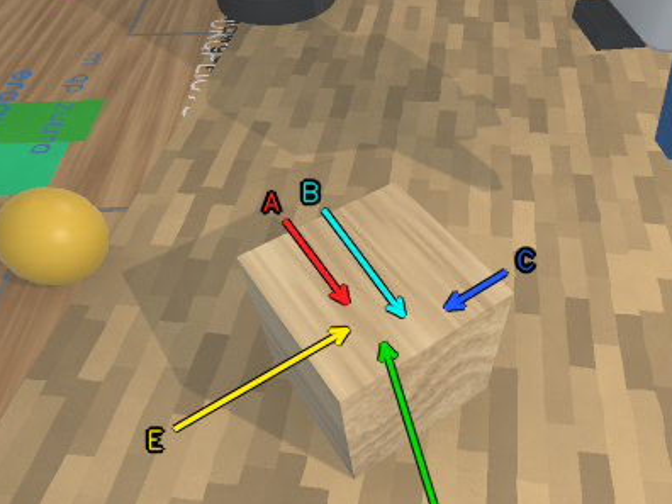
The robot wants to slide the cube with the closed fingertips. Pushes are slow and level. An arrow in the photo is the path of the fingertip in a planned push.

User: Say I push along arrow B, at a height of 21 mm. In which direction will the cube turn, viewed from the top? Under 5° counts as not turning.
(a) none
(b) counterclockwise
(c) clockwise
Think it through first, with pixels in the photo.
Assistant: The push goes from [324, 210] to [402, 314].
In the photo, it goes mostly down.
The center of mass is at [375, 329]. Projected to the push's height, it's at [375, 343].
The push's line passes right of the center of mass.
Pushing down, right of the center of mass, turns it clockwise.
Answer: c
